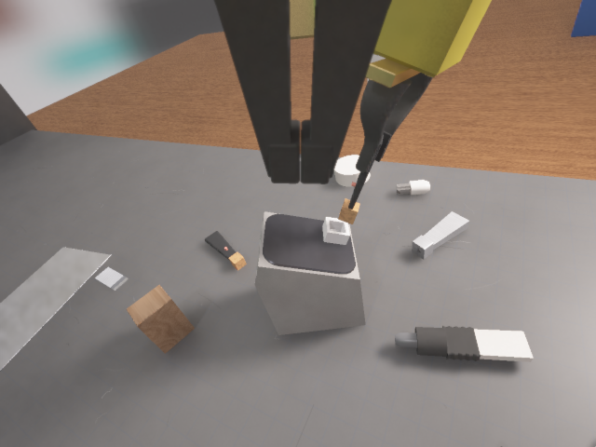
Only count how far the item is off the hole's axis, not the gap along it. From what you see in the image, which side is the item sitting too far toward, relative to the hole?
The right

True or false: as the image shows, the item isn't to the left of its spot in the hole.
True

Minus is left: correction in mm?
-3.9 mm

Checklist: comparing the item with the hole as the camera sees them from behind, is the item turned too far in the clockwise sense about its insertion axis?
Yes

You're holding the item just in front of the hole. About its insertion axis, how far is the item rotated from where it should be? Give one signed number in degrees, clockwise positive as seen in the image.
+17°

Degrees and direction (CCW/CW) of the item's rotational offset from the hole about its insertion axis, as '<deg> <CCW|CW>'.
17 CW

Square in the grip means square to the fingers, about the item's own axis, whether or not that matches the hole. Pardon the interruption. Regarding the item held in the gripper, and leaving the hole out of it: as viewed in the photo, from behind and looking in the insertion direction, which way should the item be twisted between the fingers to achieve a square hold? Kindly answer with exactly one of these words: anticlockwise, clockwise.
clockwise

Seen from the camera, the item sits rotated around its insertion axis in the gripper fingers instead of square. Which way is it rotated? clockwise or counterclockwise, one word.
counterclockwise

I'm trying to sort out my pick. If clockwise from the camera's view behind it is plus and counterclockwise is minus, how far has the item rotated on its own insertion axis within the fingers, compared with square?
-17°

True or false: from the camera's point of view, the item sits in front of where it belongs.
False
